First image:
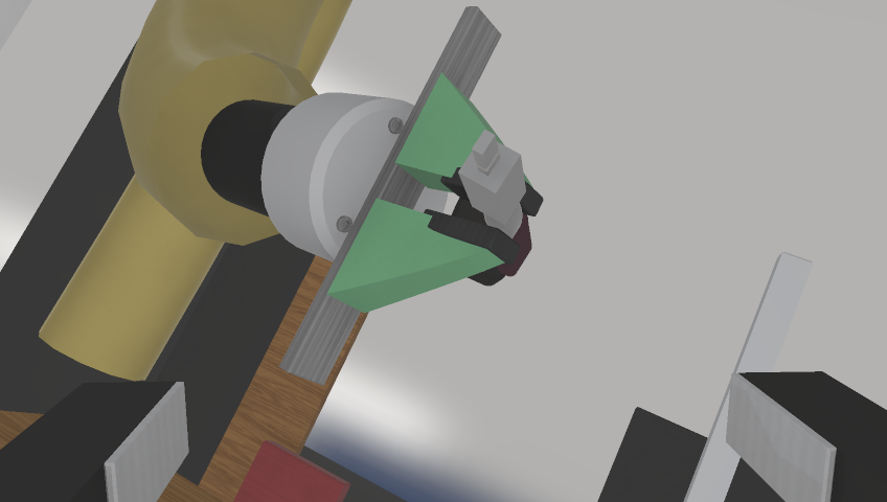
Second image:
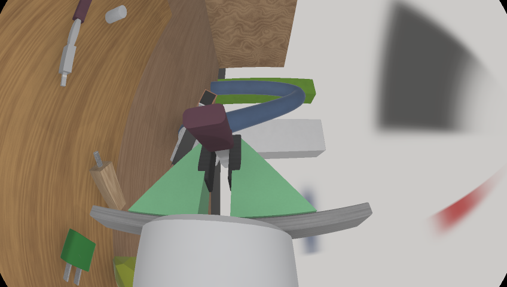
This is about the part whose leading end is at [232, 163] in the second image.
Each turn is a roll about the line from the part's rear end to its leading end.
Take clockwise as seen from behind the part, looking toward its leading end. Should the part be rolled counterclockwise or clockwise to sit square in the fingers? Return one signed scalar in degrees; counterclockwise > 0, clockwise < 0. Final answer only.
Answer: -7
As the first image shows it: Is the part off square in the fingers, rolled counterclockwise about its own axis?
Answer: No
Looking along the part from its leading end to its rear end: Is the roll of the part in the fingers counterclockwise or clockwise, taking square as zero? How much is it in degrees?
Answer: Clockwise, 7 degrees
